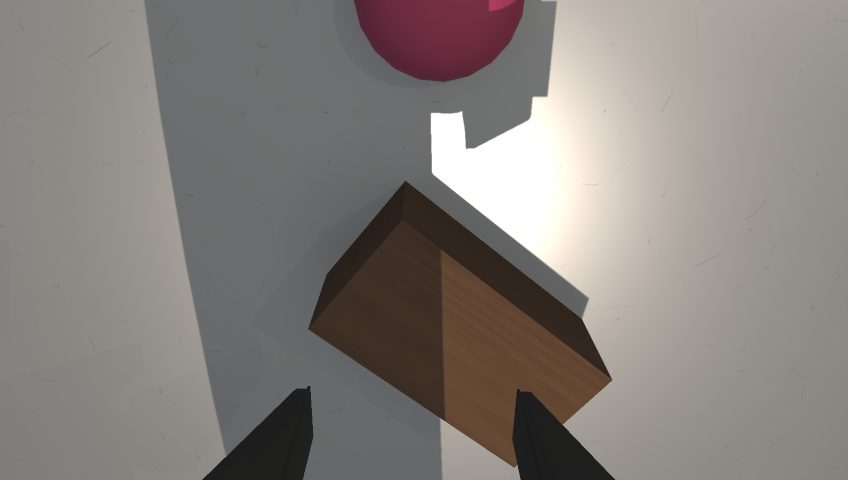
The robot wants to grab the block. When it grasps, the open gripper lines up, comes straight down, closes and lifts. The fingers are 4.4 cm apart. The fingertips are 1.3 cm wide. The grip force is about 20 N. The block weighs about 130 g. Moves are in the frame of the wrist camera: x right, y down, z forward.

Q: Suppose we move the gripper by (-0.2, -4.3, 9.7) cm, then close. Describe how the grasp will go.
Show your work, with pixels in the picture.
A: Open fingertips: (354, 225) and (469, 227)
Their height above the table: 1.2 cm
Way in: a finger hits the block at (476, 275).
Answer: A finger hits the block on the way in.

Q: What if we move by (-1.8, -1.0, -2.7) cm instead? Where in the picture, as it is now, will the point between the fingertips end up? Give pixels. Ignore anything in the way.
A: (307, 400)

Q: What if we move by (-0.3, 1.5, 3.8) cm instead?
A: (406, 428)

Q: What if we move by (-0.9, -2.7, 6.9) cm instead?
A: (391, 272)

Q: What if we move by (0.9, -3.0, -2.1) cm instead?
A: (459, 284)

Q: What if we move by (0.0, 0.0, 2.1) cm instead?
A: (414, 388)

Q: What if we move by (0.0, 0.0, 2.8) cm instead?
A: (415, 381)
